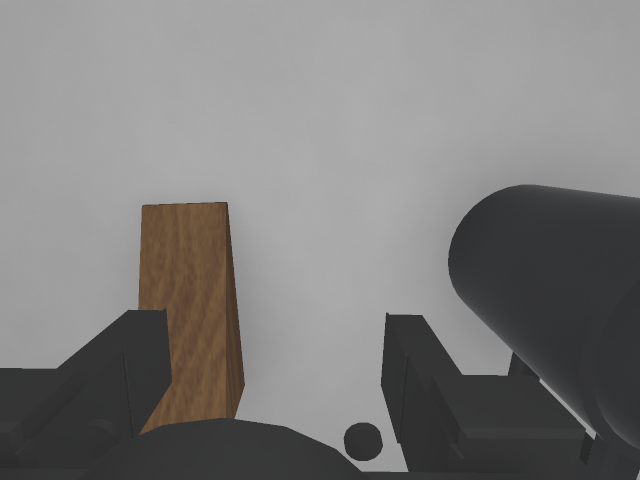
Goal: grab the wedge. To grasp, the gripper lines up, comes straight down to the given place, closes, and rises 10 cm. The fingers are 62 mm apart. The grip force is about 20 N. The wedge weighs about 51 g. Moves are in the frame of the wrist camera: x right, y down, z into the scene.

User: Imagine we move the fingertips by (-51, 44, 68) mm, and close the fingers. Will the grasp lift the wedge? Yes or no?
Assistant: Yes

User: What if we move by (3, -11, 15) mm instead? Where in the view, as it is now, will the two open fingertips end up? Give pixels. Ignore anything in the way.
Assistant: (197, 299) and (384, 302)

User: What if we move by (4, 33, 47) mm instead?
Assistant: (226, 389) and (372, 391)

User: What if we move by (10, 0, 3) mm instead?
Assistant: (206, 343) and (414, 346)

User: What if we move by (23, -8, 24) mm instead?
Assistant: (263, 304) and (434, 307)

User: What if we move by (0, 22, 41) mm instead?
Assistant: (212, 370) and (364, 372)

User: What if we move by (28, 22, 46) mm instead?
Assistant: (282, 365) and (428, 367)

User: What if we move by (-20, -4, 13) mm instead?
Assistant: (124, 322) and (314, 325)

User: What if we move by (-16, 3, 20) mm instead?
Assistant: (147, 337) and (326, 340)
